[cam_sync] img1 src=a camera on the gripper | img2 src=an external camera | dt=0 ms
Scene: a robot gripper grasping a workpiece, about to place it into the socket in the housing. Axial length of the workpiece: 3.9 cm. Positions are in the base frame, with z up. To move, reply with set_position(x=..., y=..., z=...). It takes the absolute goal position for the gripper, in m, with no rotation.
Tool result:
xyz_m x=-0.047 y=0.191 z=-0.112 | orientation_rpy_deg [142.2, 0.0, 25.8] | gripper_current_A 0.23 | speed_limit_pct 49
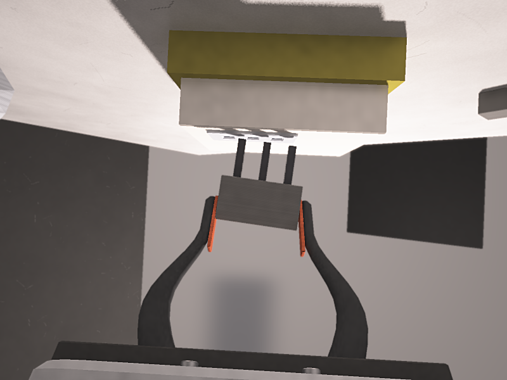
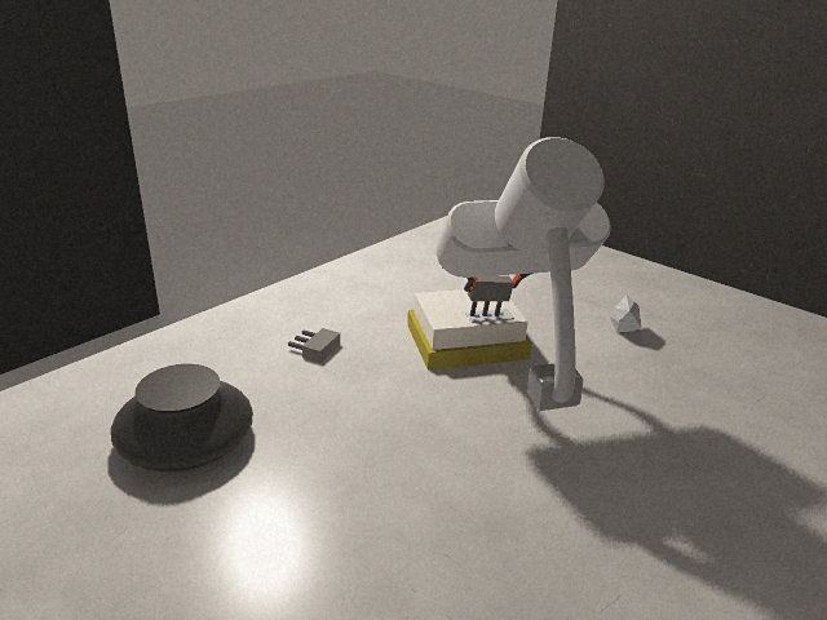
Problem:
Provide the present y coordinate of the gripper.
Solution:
0.191

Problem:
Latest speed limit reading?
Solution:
49%

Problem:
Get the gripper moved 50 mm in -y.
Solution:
set_position(x=-0.047, y=0.141, z=-0.112)
